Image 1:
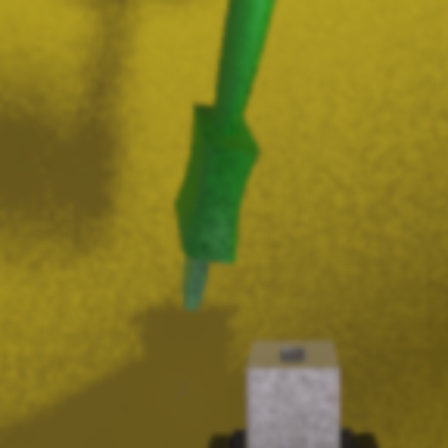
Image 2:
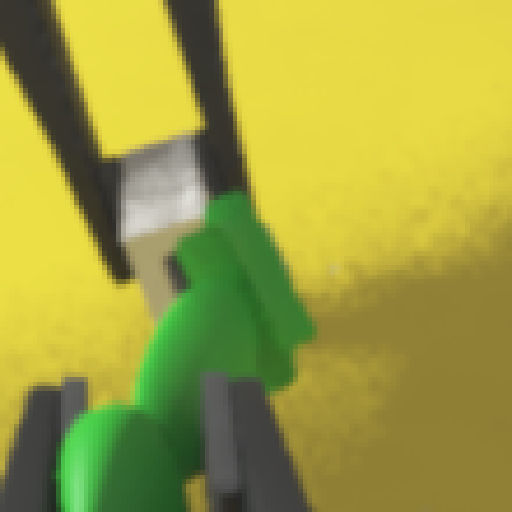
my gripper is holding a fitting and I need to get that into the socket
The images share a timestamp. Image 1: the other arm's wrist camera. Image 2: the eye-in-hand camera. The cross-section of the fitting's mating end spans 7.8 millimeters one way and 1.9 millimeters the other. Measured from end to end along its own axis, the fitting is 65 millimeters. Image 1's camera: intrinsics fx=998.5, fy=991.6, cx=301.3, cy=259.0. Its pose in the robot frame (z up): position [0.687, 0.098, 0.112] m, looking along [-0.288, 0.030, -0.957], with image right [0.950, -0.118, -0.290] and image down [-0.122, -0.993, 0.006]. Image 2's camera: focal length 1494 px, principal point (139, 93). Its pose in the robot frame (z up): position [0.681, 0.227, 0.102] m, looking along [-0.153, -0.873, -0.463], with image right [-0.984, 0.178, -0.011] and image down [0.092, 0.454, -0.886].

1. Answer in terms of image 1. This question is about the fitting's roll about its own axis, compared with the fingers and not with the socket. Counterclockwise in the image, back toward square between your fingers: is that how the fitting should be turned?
No
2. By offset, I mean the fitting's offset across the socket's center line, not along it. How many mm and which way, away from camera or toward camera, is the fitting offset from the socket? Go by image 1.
4.6 mm toward the camera.
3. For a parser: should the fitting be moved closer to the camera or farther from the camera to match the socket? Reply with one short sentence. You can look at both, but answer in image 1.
It should be moved farther from the camera.
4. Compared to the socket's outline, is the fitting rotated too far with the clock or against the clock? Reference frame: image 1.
against
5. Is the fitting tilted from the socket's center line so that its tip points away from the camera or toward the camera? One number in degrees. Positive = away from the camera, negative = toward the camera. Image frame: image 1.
+15
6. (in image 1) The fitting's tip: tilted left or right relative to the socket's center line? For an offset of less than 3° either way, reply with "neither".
left
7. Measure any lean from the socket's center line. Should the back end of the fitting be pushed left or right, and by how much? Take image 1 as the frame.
Left, 12°
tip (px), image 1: (189, 298)
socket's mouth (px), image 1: (292, 354)
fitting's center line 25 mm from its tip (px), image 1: (236, 71)
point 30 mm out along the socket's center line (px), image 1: (291, 87)
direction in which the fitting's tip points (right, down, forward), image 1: [-0.23, 0.91, 0.34]
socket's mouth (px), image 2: (185, 285)
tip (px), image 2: (273, 249)
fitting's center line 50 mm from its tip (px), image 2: (152, 453)
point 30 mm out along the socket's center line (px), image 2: (203, 444)
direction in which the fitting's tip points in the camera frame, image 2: [0.26, -0.21, 0.94]
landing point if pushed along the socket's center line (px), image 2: (266, 218)
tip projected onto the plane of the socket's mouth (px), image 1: (190, 364)
